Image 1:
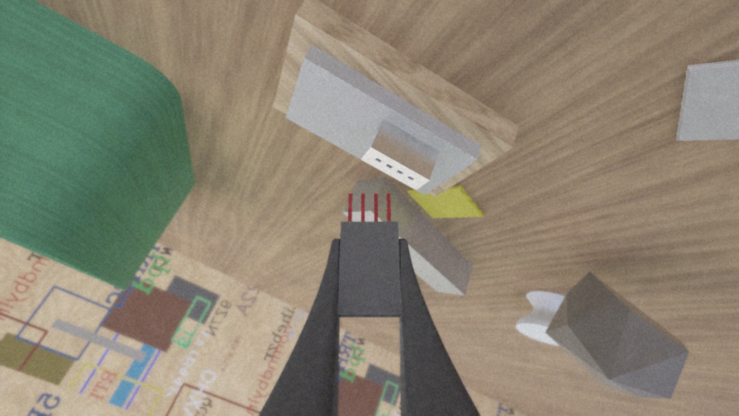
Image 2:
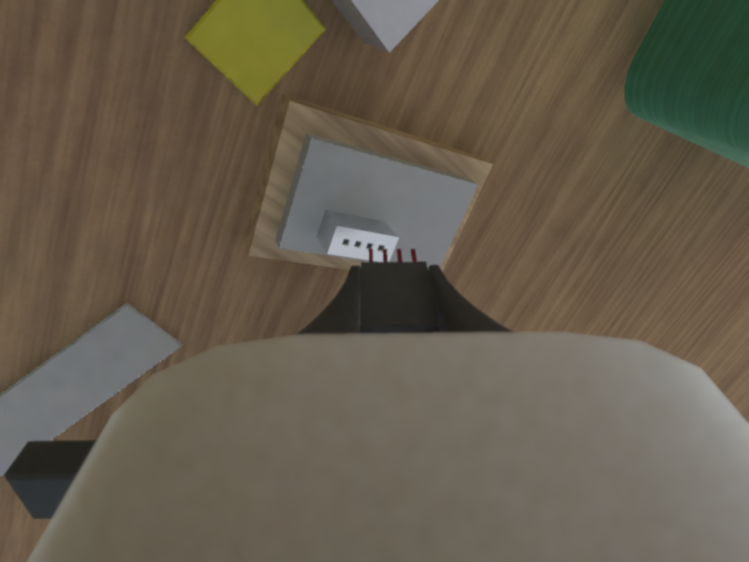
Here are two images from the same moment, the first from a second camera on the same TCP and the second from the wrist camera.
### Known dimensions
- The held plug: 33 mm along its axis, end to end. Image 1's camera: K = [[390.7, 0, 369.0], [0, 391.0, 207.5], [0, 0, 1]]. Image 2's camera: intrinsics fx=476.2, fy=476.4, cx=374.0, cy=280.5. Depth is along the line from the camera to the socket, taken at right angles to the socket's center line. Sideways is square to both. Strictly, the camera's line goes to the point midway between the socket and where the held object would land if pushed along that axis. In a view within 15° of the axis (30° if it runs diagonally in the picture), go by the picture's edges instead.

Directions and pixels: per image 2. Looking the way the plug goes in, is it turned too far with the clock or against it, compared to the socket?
Against it
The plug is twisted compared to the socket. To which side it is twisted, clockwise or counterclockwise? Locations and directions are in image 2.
Counterclockwise
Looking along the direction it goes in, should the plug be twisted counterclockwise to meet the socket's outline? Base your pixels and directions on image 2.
No.
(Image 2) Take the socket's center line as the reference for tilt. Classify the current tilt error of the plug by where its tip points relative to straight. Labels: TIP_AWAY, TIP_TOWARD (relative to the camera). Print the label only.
TIP_AWAY
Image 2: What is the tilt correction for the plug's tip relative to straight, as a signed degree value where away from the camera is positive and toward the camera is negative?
-13°
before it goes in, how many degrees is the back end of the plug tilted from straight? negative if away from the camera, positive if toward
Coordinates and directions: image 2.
+13°
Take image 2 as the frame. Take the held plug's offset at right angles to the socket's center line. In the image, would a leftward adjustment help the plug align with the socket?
Yes
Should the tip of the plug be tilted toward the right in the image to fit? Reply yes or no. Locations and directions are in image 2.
no
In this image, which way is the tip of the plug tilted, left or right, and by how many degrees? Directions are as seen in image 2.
Right, 17 degrees
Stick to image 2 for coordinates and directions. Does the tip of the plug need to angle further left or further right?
Further left
